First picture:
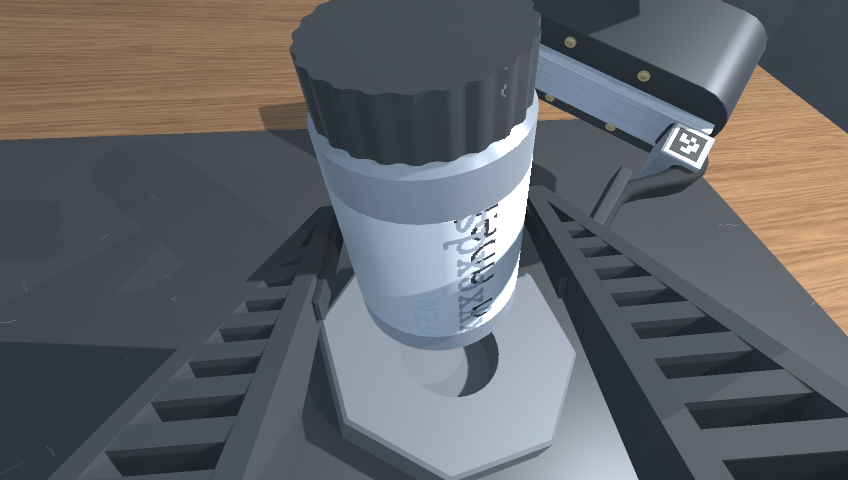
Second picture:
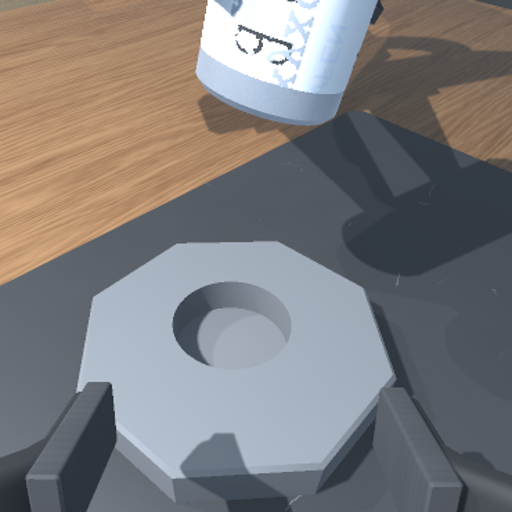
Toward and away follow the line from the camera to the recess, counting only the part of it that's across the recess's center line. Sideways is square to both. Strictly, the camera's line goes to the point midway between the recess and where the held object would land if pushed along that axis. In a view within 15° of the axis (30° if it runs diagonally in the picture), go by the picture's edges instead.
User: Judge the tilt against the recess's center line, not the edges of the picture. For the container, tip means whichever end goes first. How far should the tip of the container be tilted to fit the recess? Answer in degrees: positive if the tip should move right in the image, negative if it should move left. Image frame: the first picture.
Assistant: -13°
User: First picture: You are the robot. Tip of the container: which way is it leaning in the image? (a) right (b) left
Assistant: a
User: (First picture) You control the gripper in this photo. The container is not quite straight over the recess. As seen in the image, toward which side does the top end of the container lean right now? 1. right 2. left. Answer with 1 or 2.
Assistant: 2
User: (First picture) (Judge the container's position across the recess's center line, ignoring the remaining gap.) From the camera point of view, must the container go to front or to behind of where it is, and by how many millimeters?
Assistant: To behind, 22.8 mm
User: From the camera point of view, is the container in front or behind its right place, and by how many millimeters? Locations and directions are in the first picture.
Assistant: In front, 22.8 mm
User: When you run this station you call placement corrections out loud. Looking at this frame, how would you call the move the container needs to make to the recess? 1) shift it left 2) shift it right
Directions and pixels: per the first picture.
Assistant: 2
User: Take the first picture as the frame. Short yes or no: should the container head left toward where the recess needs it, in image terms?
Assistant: No
